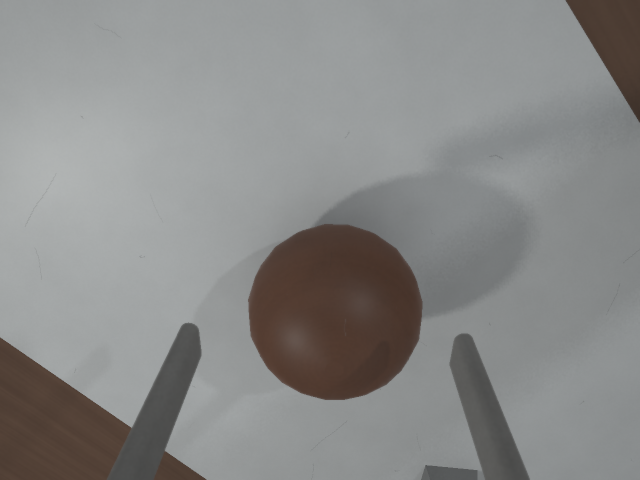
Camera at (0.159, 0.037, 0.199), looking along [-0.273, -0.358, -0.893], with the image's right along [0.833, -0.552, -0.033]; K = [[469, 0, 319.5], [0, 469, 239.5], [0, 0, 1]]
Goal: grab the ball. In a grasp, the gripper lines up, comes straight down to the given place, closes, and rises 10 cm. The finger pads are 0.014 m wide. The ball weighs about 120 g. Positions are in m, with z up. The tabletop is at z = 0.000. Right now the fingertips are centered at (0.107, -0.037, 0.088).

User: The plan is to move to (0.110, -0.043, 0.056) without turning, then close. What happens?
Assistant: It slips out of the fingers as they lift.
